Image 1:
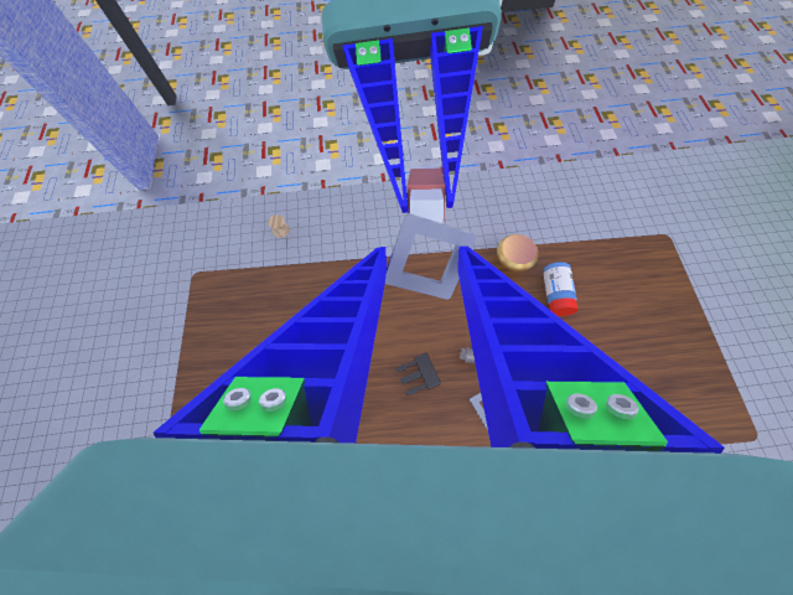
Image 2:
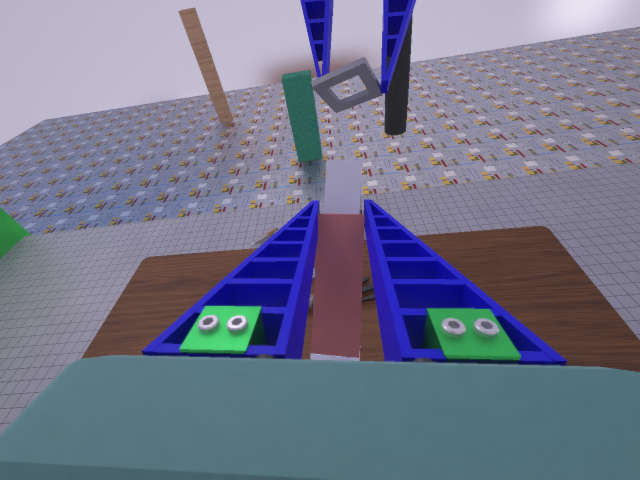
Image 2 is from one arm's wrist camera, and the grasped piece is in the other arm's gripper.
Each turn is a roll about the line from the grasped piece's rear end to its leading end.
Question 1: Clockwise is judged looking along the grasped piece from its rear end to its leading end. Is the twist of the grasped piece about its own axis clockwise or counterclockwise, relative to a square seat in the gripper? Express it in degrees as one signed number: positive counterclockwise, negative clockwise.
-20
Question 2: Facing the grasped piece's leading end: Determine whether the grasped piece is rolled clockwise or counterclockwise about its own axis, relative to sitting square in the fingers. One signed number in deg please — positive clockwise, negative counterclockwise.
-20
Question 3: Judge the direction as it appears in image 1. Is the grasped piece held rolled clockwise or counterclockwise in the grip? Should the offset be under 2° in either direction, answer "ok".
clockwise
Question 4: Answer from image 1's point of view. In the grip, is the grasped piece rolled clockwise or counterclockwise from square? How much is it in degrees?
clockwise, 20°
